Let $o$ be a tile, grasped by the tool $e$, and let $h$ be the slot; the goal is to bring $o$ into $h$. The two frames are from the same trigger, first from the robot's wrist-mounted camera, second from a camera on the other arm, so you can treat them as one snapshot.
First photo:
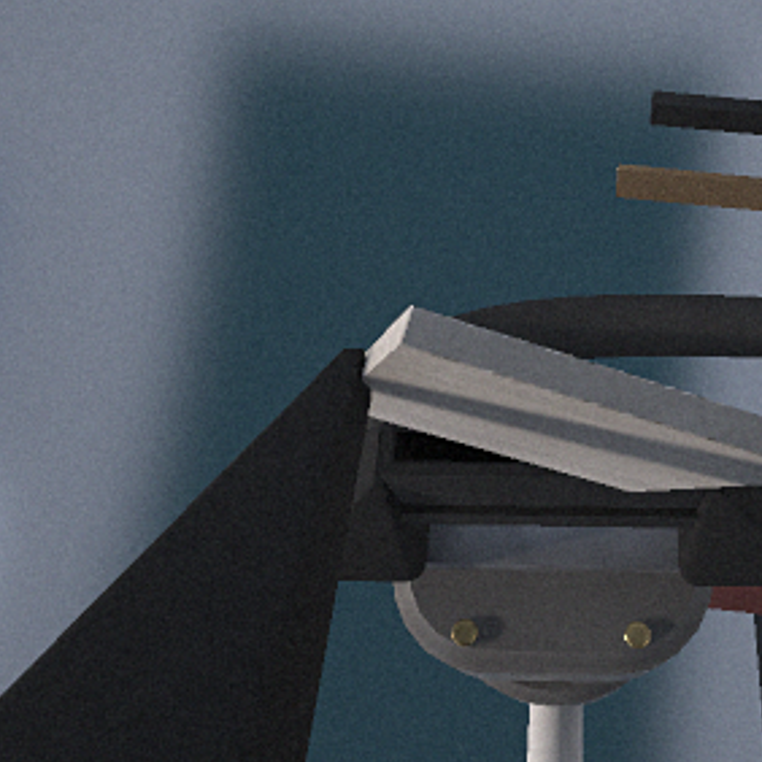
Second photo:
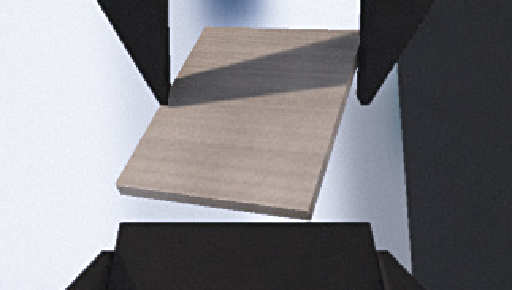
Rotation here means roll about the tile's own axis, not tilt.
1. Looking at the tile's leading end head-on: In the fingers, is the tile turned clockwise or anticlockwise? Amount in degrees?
13 degrees anticlockwise
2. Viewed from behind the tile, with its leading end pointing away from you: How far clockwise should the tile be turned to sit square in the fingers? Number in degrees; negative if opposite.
-13
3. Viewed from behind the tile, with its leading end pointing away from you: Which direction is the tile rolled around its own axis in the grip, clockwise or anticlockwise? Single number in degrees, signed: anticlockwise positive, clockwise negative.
-13
